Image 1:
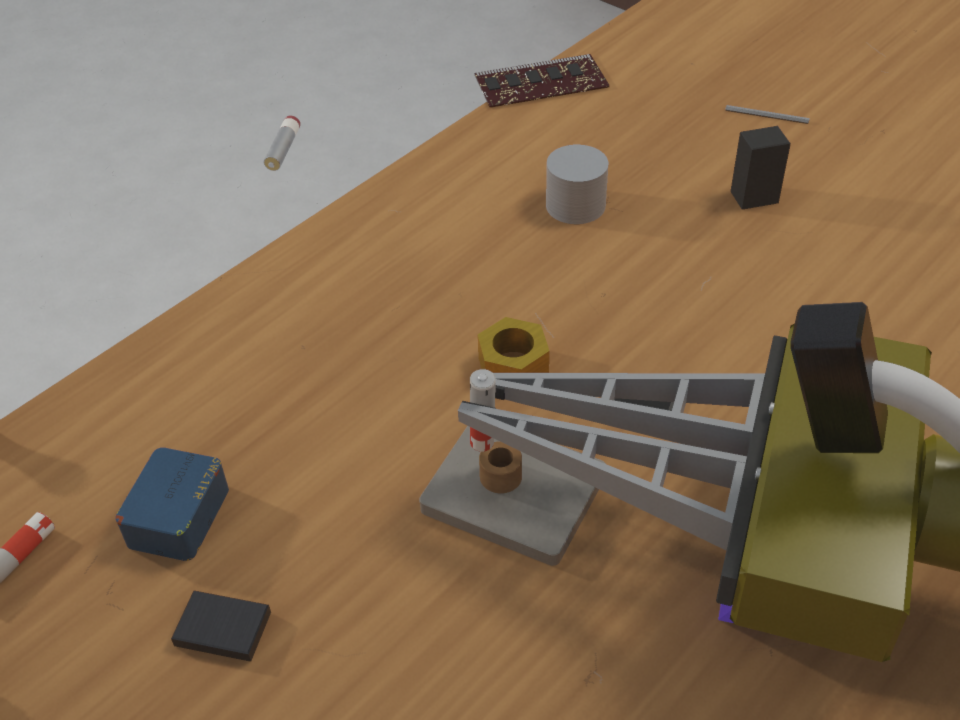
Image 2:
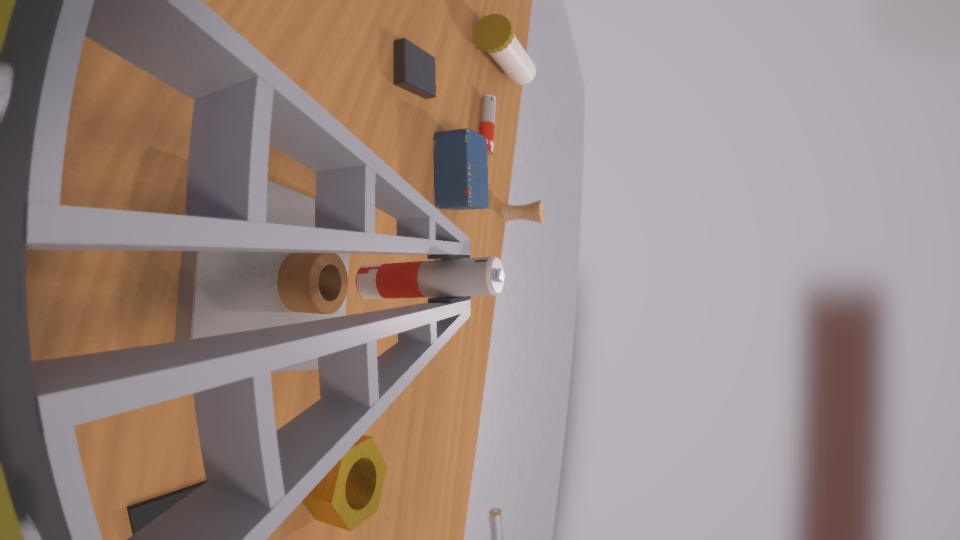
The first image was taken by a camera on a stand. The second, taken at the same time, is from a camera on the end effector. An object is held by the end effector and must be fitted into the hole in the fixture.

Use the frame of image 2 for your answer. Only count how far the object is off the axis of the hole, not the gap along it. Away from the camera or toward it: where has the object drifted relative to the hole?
Away from it
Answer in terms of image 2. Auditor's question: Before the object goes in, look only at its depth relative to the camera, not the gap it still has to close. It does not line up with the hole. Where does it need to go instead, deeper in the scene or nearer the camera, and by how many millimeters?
Nearer the camera, 8.5 mm
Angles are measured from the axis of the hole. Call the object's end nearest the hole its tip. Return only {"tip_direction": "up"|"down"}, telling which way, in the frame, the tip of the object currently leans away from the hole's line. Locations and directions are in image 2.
{"tip_direction": "down"}
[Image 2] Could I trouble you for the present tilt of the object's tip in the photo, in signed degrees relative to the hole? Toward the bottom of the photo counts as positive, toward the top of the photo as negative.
+3°
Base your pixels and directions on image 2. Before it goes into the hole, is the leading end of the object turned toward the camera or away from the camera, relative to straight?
away
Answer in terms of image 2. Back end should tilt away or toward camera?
away
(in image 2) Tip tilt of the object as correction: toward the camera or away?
As correction, the tip should be tilted 3° toward the camera.
